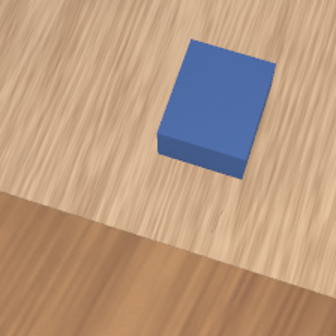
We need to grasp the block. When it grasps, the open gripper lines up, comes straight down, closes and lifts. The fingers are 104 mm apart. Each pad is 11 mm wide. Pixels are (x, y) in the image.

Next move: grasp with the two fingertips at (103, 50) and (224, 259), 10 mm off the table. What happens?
It slips out as the fingers close.
